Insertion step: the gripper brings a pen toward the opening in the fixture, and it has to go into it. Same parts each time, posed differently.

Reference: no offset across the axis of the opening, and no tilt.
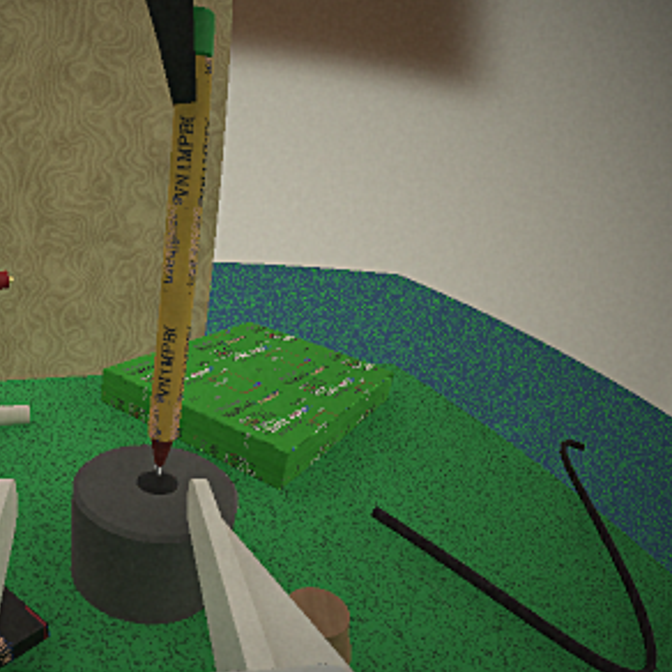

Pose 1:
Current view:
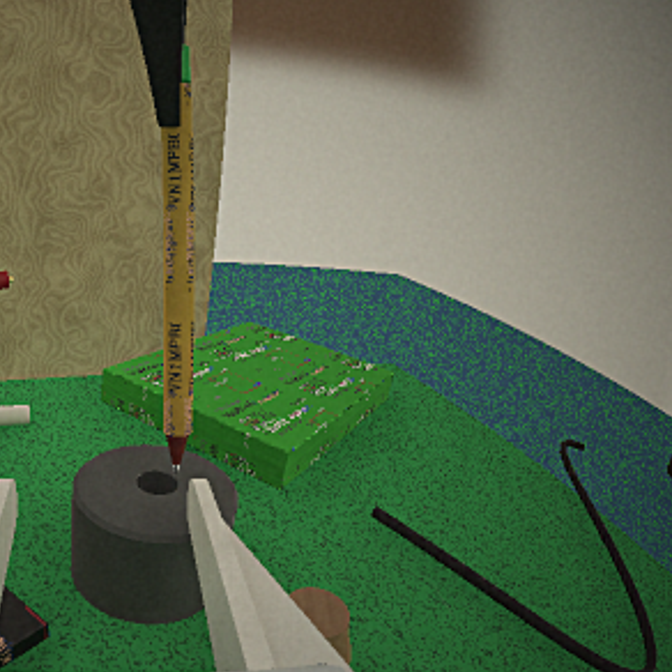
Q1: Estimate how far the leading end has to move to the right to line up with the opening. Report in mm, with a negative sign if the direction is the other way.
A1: -5.2
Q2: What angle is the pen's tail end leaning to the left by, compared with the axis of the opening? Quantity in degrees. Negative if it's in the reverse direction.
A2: +5
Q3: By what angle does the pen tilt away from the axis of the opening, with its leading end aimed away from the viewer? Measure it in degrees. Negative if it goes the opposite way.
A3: -9
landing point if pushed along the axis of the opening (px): (176, 474)
